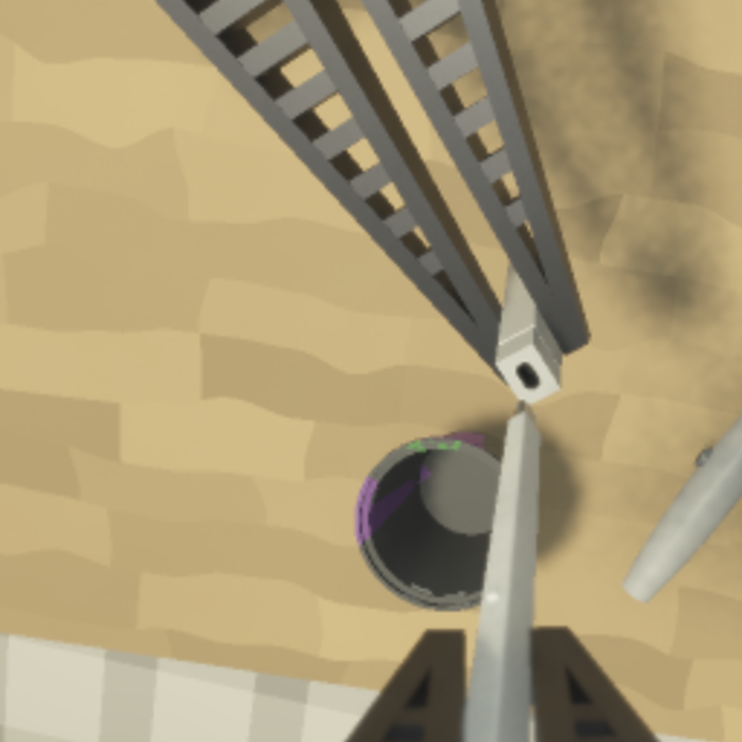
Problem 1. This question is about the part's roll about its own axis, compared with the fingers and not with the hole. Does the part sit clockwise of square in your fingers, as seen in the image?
No
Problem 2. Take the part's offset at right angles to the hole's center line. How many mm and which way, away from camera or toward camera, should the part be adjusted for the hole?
1.9 mm away from the camera.
